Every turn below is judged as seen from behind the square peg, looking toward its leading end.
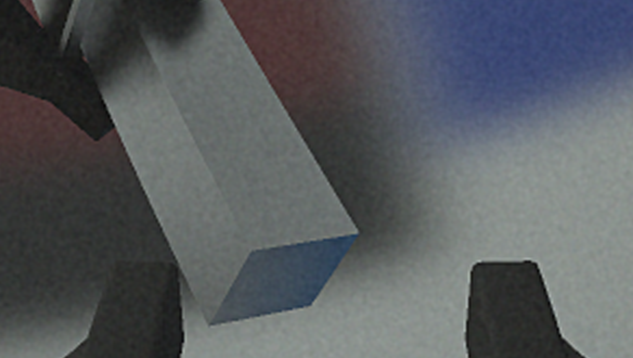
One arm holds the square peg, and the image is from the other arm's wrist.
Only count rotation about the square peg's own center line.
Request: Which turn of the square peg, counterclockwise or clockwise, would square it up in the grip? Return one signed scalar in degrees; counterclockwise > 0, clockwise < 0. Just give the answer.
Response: 14.4
